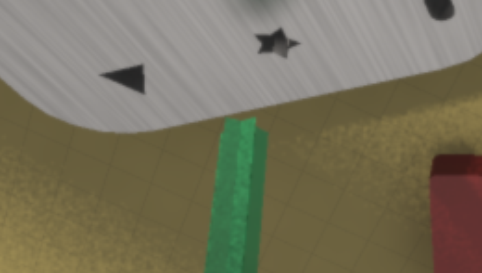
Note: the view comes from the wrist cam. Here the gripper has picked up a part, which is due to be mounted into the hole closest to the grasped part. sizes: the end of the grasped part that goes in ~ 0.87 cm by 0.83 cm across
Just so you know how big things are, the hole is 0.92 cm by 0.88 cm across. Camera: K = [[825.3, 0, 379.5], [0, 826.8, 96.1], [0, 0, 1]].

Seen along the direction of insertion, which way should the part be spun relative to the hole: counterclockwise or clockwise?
It should be spun counterclockwise.

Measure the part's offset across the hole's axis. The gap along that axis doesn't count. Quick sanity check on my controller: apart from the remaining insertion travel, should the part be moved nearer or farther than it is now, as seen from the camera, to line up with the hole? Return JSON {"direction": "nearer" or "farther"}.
{"direction": "nearer"}

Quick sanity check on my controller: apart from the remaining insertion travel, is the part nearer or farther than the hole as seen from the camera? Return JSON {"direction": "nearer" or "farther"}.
{"direction": "farther"}

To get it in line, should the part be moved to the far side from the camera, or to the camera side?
To the camera side, 6 mm.

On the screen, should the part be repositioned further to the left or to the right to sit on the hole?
It should be repositioned further to the right.

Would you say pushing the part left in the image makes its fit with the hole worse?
Yes

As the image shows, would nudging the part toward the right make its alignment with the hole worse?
No
